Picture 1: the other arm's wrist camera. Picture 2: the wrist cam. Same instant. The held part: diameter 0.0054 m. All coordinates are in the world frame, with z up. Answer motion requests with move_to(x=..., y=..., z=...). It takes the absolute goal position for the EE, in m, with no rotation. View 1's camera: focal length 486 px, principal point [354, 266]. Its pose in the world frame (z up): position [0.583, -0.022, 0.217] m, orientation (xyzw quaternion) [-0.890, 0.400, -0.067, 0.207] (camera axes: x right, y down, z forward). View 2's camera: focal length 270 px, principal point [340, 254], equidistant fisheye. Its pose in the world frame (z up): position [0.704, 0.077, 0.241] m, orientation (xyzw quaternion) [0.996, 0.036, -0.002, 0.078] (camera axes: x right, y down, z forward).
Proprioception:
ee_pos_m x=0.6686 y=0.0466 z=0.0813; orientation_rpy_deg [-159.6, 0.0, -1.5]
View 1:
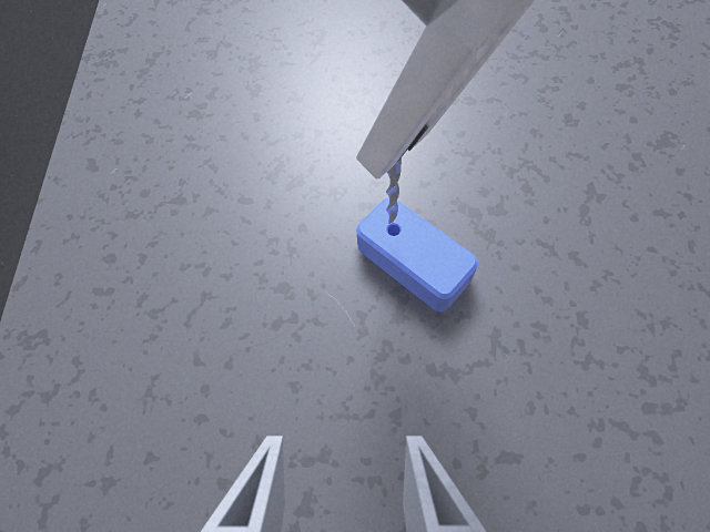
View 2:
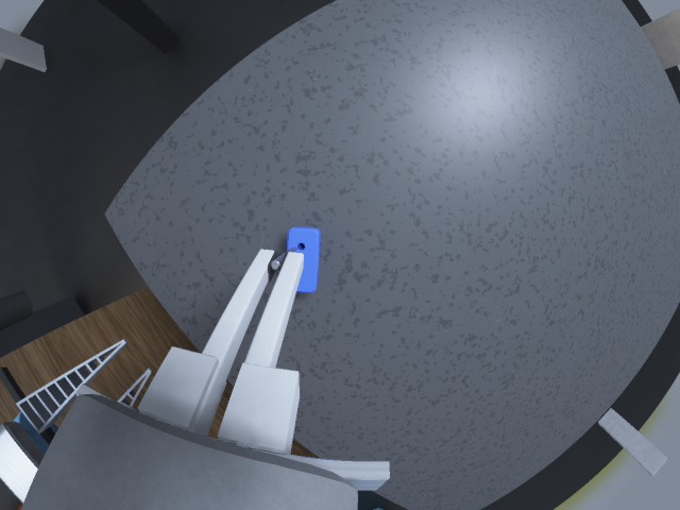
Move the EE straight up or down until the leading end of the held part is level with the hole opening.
move_to(x=0.6686, y=0.0466, z=0.0679)
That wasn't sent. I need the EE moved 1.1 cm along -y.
move_to(x=0.6686, y=0.0356, z=0.0813)
